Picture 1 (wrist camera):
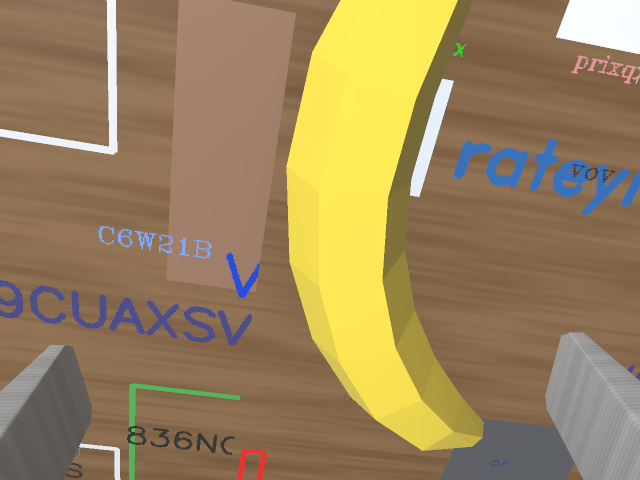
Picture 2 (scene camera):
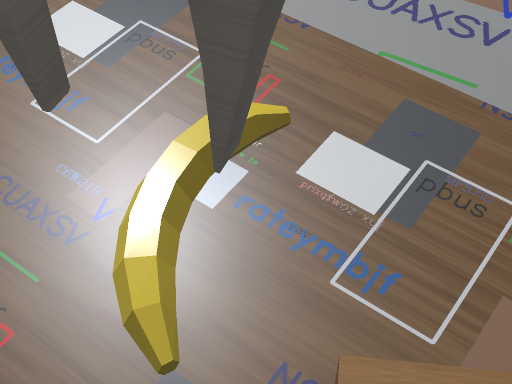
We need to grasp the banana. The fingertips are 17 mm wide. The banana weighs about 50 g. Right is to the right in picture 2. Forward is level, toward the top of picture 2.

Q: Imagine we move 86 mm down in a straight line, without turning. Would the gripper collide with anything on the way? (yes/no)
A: yes
